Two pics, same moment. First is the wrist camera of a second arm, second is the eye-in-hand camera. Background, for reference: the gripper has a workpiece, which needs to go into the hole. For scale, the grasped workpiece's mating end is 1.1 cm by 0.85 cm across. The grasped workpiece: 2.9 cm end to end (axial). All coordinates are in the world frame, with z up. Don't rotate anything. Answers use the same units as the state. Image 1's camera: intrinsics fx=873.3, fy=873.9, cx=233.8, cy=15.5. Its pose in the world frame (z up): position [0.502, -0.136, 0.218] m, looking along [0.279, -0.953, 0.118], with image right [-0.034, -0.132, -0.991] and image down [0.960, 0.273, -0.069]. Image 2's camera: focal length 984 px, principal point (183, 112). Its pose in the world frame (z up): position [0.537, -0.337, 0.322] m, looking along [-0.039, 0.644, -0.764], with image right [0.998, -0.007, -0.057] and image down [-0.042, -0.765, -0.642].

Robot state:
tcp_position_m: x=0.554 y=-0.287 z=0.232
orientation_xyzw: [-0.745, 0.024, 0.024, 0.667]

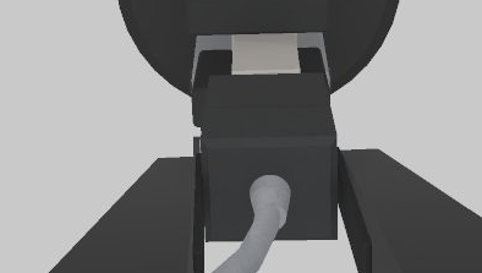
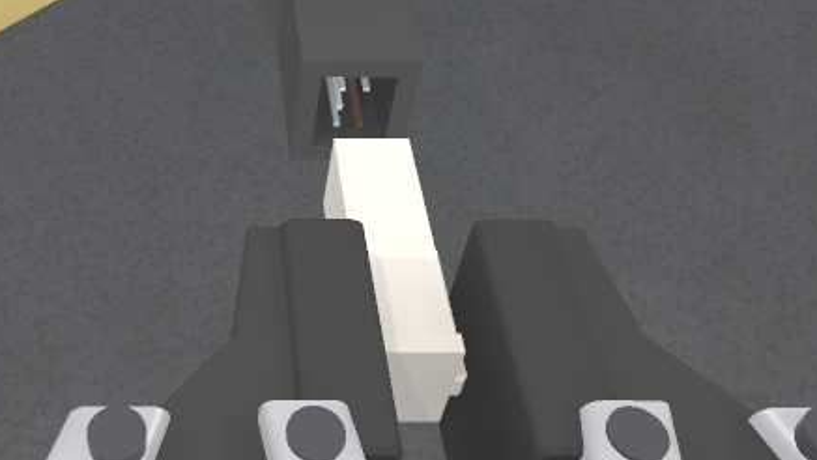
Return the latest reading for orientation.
[-0.745, 0.024, 0.024, 0.667]
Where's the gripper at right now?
x=0.554 y=-0.287 z=0.232
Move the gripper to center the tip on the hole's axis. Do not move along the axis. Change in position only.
x=0.000 y=0.000 z=0.000
